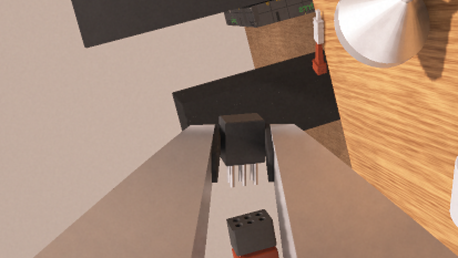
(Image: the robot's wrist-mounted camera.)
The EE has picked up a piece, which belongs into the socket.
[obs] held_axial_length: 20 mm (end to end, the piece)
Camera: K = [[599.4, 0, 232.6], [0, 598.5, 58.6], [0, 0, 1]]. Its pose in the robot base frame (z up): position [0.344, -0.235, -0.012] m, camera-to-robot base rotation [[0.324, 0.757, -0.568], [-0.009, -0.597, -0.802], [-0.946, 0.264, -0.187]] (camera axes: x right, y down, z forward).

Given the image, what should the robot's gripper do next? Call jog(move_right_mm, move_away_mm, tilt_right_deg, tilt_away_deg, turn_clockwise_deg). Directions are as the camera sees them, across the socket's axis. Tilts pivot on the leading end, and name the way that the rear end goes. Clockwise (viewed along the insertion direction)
jog(0.0, 0.0, -9, 1, 0)
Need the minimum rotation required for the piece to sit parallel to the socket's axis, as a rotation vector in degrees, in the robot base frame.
[6, 6, 2]
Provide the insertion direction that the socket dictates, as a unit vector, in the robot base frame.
[0.69, -0.72, 0.06]
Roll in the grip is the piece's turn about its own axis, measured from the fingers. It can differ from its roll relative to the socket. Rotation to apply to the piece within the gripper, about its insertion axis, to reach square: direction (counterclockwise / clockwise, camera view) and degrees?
clockwise, 14°
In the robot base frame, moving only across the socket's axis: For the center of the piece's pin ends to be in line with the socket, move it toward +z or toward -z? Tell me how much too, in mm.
0.0 mm
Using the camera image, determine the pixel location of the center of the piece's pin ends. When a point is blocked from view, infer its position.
[242, 183]
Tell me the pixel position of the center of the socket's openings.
[249, 219]
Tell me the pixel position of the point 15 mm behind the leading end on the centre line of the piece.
[241, 133]
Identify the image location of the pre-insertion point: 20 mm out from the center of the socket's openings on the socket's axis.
[237, 155]
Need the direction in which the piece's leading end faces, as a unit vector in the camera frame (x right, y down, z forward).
[0.01, 0.98, 0.18]
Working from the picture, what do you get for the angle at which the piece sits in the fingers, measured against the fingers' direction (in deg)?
90°
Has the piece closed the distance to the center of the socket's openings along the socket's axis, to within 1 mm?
No
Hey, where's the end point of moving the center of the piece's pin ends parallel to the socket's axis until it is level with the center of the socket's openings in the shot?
[249, 219]
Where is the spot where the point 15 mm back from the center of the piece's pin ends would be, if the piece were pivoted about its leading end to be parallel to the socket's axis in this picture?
[233, 134]
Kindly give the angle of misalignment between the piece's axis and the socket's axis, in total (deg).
9°
